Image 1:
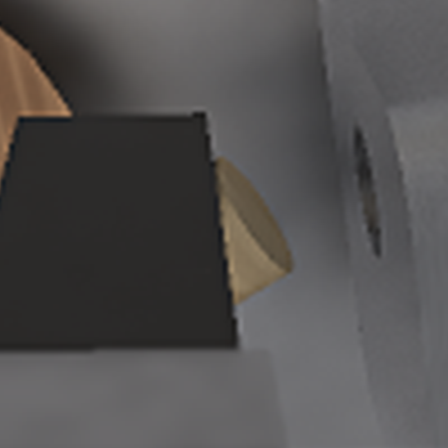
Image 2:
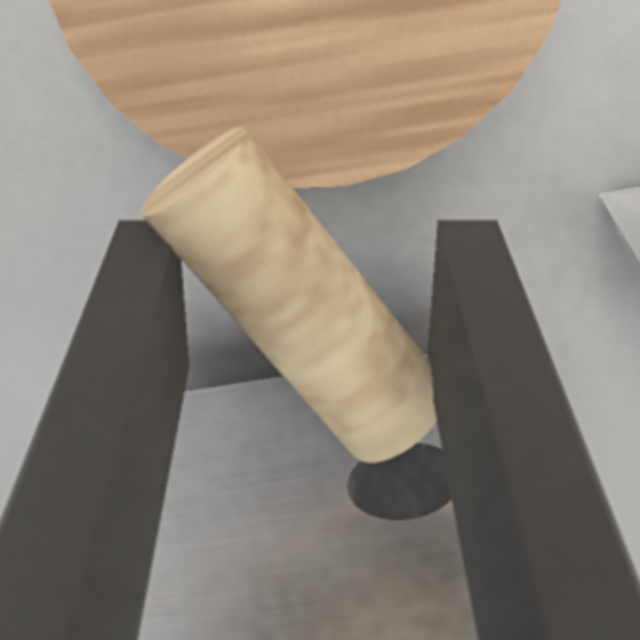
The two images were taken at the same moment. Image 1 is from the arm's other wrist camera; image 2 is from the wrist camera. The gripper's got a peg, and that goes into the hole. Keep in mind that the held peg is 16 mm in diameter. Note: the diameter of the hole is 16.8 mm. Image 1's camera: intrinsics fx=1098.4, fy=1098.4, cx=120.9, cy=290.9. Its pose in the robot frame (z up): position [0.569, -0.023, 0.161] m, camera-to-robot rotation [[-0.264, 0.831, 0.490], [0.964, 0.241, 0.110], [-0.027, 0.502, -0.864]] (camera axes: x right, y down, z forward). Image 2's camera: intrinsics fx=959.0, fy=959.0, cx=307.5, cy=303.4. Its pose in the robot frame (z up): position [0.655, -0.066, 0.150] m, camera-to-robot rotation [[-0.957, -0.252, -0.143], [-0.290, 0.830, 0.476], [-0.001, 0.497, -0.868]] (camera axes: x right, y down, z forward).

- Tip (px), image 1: (255, 214)
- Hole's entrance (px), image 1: (366, 189)
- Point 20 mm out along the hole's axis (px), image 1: (200, 219)
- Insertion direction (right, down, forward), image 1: [0.98, -0.17, -0.13]
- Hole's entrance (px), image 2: (404, 479)
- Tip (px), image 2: (397, 416)
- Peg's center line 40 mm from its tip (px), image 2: (212, 193)
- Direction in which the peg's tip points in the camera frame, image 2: [0.59, 0.71, 0.37]
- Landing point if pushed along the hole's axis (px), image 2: (410, 491)
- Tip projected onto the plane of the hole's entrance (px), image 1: (369, 193)
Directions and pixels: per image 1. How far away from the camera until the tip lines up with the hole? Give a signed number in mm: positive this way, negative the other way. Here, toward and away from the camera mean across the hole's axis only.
+3
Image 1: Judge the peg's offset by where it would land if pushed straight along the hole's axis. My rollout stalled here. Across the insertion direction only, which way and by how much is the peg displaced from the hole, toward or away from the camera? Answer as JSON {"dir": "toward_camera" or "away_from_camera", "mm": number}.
{"dir": "toward_camera", "mm": 3}
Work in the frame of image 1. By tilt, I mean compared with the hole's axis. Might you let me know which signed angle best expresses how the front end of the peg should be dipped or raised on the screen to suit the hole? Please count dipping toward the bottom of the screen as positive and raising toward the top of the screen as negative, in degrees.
+22.1°
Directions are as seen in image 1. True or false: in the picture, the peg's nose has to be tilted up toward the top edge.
False
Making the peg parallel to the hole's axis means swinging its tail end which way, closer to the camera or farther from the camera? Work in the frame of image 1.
Closer
